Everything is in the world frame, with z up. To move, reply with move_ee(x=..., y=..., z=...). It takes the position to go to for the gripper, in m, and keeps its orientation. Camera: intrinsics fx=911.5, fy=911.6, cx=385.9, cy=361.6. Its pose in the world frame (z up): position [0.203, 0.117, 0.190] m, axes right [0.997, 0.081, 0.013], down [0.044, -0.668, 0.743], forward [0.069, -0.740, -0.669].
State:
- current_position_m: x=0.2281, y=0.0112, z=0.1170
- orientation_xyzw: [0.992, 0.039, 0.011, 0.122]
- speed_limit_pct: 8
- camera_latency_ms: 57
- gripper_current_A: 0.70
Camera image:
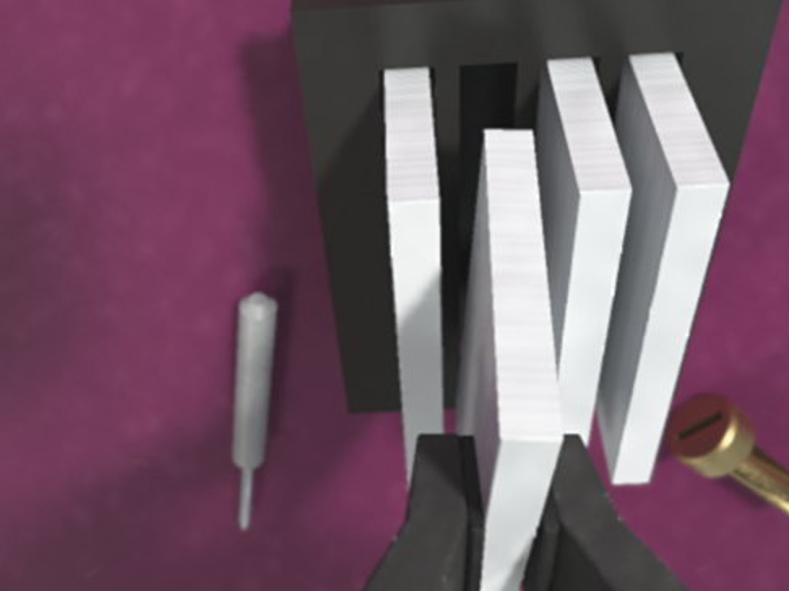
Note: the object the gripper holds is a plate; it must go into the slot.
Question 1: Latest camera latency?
57 ms
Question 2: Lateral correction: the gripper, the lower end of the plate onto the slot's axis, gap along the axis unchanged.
move_ee(x=0.2285, y=0.0113, z=0.1170)
